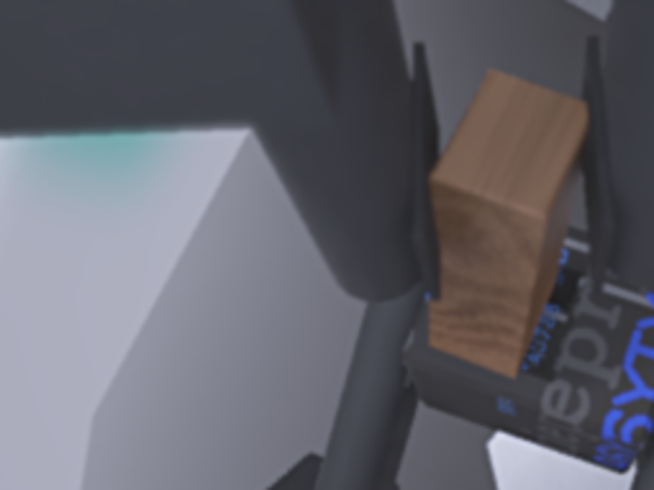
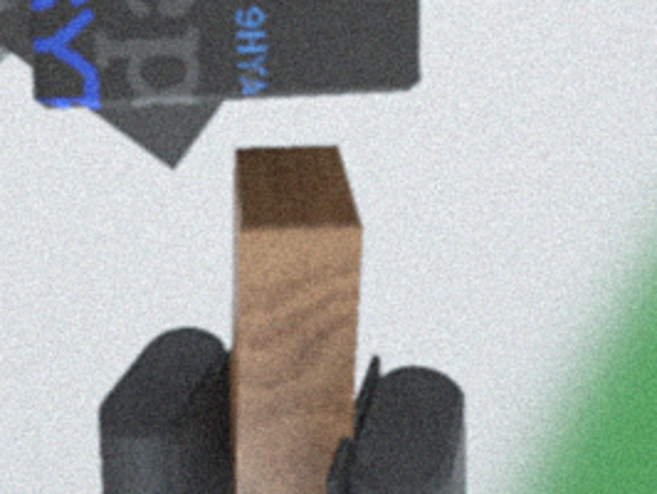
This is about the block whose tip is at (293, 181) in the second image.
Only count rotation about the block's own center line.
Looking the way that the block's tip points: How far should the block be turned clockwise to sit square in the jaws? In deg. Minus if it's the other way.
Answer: -23
